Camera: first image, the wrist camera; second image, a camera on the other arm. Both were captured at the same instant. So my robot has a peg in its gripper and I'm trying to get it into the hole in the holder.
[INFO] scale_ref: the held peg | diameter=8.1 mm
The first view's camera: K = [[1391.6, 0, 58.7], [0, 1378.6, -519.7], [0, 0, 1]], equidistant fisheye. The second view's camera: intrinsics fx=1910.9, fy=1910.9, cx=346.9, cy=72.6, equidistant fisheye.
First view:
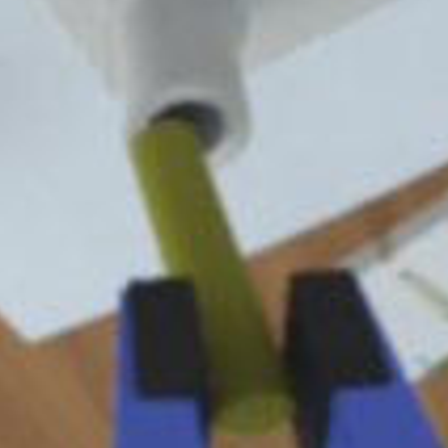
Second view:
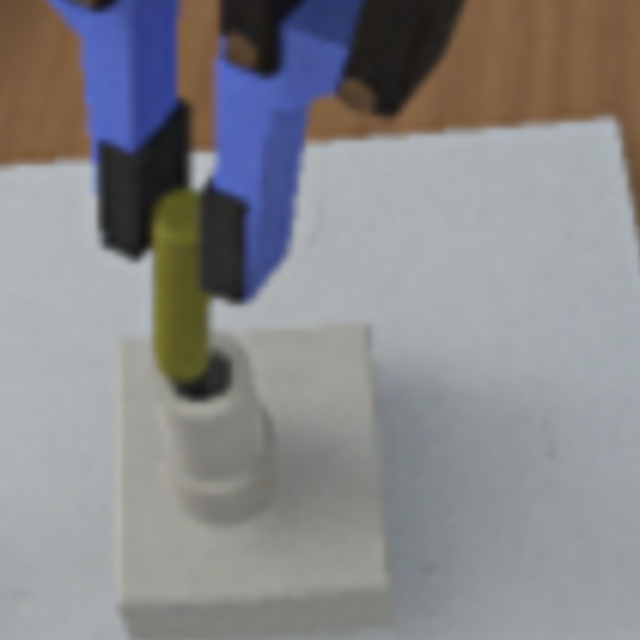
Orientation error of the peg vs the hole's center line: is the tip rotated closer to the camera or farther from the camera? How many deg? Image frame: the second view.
Farther, 5.3°

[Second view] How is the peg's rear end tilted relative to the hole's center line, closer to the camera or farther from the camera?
Closer

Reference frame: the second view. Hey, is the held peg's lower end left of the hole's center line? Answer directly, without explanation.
Yes

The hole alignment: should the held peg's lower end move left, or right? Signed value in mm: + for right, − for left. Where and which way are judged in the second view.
2.3

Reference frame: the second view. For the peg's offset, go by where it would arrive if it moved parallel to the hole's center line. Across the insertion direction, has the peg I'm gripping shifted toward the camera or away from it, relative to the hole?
It has shifted away from the camera.

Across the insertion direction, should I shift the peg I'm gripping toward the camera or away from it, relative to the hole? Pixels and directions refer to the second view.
I should shift it toward the camera.

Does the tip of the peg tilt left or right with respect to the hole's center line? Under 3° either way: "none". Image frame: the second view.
Left

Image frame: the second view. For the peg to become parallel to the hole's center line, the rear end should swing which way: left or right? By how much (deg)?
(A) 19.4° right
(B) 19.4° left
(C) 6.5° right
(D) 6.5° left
D

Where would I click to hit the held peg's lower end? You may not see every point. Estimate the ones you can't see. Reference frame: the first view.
(162, 143)

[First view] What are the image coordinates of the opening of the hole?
(188, 132)

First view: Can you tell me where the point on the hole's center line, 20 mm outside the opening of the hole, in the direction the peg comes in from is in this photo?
(202, 248)

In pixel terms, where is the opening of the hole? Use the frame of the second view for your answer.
(200, 373)

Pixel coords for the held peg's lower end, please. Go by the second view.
(181, 357)

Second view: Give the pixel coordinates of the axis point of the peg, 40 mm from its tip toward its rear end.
(185, 223)

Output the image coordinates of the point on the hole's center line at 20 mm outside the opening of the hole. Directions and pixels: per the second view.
(184, 303)

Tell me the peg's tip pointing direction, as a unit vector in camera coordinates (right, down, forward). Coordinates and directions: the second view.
[-0.09, 0.57, 0.82]

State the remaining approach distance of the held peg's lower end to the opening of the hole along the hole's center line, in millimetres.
2.0 mm

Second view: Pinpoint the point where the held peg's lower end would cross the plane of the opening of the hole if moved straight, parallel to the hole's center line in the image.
(182, 364)

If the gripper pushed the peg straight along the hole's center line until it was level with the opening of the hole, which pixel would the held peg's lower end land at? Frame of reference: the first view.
(161, 132)

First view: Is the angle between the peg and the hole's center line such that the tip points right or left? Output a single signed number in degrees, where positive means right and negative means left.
-8.4

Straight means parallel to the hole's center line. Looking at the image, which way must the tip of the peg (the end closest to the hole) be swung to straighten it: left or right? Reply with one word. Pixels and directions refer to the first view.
right
